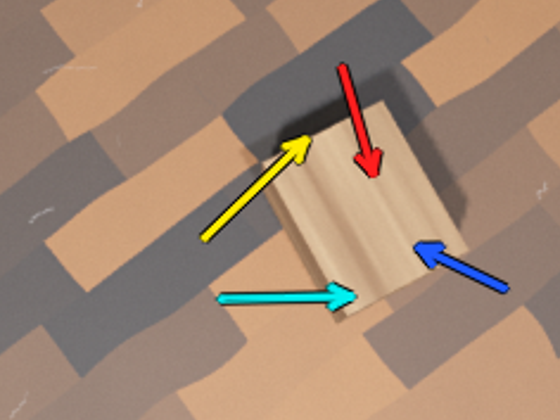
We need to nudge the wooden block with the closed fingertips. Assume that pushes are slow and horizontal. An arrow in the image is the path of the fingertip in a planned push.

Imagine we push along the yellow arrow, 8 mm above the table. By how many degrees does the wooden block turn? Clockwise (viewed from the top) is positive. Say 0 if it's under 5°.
54
